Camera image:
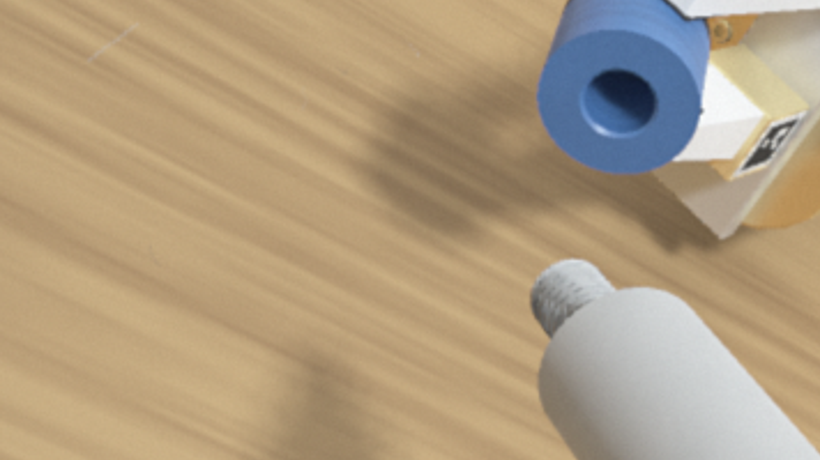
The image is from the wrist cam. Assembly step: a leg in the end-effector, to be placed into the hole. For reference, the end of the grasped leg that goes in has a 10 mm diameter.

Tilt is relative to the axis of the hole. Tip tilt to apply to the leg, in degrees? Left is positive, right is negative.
-25.5°
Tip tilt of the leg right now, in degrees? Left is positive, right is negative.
+25.5°
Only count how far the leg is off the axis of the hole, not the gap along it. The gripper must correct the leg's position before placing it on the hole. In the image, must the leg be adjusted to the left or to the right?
To the right
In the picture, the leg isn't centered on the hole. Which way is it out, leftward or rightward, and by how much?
Leftward, 1 mm
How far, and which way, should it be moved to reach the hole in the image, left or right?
1 mm right
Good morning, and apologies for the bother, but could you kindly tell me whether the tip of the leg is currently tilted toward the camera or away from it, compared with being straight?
Away
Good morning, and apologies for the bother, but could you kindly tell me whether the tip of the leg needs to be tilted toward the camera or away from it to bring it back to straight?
Toward
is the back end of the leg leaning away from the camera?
no
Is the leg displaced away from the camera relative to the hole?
No
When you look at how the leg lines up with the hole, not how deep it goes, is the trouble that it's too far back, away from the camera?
No
